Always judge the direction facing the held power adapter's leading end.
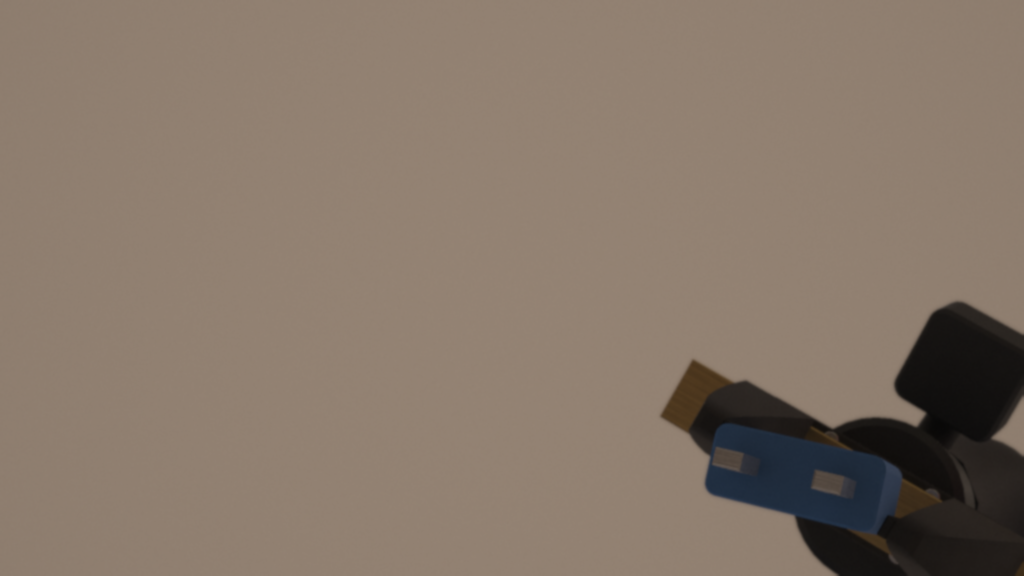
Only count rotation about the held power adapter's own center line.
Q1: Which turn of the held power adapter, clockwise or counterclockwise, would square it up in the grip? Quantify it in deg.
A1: Clockwise, 17.6°
